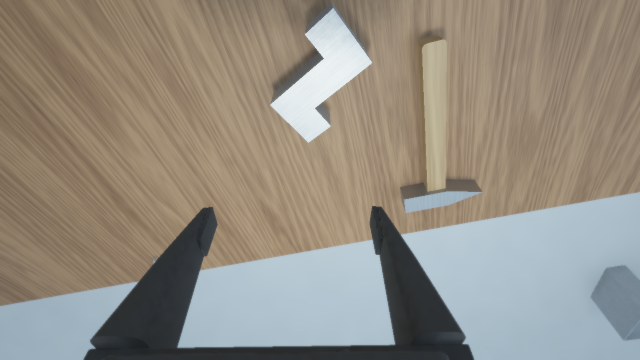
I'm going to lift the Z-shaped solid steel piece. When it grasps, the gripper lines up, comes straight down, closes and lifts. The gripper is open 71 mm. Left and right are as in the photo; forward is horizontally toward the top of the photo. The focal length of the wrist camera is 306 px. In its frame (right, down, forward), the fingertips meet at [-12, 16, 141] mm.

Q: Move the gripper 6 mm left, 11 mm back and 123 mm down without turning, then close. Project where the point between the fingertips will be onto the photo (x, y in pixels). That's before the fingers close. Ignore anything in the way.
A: [294, 114]

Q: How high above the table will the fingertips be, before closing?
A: 35 mm

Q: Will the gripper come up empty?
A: Yes.

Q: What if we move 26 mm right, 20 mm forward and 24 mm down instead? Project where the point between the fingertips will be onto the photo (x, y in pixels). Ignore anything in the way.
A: [347, 149]

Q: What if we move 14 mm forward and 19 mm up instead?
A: [288, 224]

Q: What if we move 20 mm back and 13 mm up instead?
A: [294, 264]

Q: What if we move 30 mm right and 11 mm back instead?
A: [356, 230]

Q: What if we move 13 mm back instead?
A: [294, 233]

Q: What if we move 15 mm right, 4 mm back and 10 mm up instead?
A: [326, 236]

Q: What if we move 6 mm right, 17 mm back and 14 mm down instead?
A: [307, 218]

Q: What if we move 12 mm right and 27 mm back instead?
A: [320, 251]
